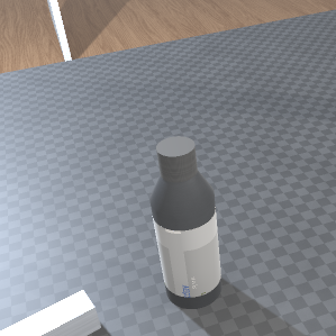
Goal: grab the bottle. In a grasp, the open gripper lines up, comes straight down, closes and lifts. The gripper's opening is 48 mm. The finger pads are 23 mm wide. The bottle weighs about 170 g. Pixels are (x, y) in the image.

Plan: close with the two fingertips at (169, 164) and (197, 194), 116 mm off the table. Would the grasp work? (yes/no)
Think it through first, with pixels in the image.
Way in: clear.
The fingers overlap it by 31 mm from their tips.
Width at the pads: 34 mm
Once gripped, the pads press on it about 30° from head-on.
Weight: about 170 g
Center of mass: (187, 234), 3 mm horizontally from the middle of where it's gripped
The pads can hold that.
Answer: yes
